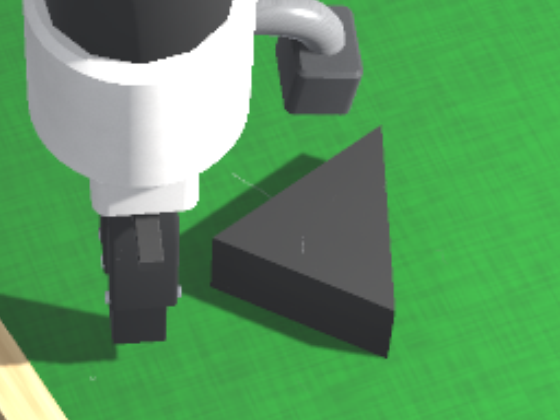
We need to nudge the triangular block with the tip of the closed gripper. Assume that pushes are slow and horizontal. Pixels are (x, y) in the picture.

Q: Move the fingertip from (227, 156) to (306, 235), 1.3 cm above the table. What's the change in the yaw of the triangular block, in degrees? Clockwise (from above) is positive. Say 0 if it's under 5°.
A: 0
